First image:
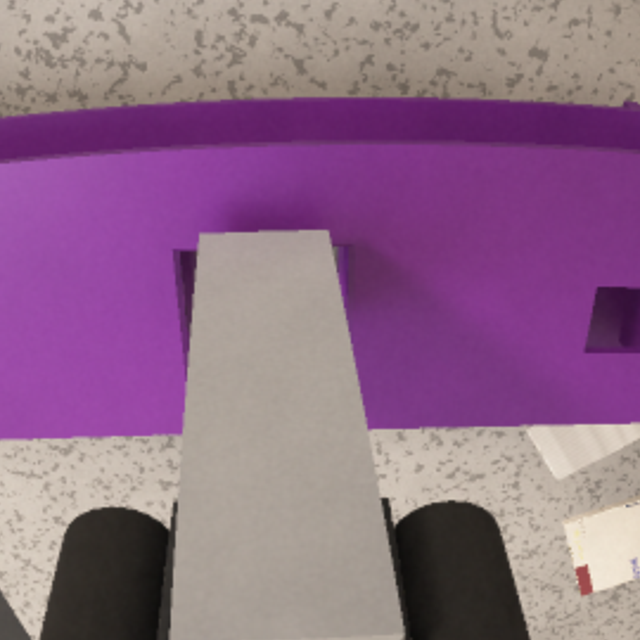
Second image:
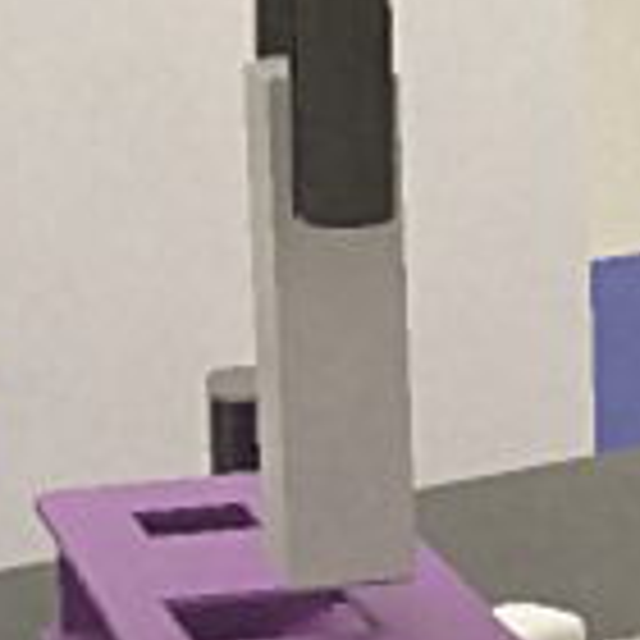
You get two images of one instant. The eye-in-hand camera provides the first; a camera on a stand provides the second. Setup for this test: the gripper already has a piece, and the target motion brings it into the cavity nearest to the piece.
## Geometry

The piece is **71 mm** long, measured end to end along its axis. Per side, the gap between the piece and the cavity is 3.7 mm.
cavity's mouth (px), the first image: (266, 323)
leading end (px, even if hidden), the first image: (265, 284)
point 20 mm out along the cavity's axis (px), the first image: (266, 399)
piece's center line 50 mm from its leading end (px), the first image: (278, 532)
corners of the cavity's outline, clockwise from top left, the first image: (178, 254), (349, 249), (346, 387), (192, 391)
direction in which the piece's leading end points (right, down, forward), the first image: [-0.04, -0.64, 0.76]
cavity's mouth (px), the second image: (271, 613)
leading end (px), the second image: (339, 572)
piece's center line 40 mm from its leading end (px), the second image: (328, 289)
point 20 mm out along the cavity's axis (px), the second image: (266, 472)
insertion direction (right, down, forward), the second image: [0.03, 0.99, 0.15]
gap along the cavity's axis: 5 mm
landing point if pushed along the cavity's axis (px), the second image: (341, 607)
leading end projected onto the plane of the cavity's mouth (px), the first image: (265, 268)
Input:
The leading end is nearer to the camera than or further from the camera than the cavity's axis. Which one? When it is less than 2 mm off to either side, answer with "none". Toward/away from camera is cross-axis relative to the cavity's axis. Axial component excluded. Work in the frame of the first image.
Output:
nearer
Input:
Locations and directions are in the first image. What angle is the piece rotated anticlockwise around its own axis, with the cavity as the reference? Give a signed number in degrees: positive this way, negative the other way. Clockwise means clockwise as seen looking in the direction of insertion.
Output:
-1
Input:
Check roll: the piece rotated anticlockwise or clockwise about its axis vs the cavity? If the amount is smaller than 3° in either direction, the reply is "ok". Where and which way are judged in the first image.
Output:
ok
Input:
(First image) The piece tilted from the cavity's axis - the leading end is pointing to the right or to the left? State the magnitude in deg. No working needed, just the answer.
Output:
left, 2°
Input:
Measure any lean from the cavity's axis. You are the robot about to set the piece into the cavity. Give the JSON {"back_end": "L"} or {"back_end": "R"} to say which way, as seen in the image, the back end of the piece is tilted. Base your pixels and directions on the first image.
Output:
{"back_end": "R"}
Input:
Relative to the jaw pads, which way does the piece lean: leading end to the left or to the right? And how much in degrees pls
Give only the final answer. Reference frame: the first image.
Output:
left, 2°
